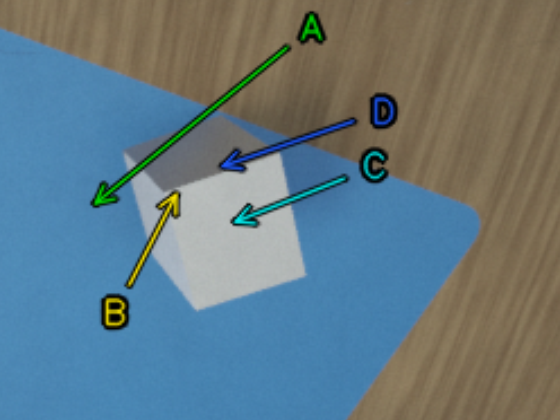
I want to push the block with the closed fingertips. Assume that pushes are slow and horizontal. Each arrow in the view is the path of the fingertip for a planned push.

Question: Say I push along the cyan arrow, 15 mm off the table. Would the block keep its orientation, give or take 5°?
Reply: No
